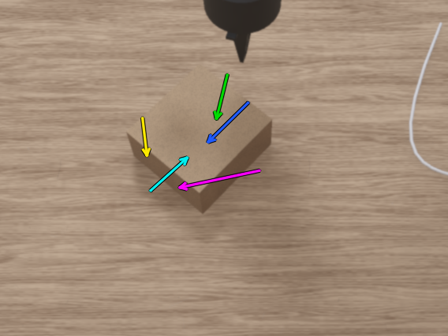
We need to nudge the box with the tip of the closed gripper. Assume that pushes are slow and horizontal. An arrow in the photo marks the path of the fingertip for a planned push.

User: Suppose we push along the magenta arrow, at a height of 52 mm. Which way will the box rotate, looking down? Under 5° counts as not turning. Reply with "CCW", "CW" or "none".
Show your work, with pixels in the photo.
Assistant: The push goes from (259, 170) to (179, 187).
In the photo, it goes mostly left.
The center of mass is at (201, 138). Projected to the push's height, it's at (200, 130).
The push's line passes below the center of mass.
Pushing left, below the center of mass, turns it clockwise.
Answer: CW
